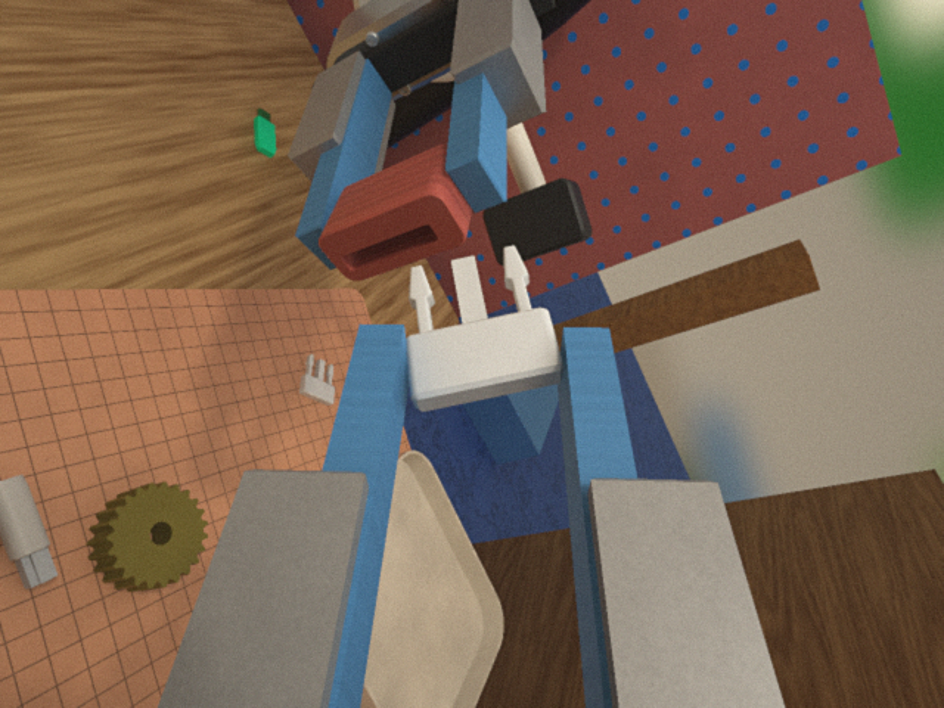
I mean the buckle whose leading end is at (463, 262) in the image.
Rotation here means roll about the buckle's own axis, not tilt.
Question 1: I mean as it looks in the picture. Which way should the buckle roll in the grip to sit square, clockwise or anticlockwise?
clockwise
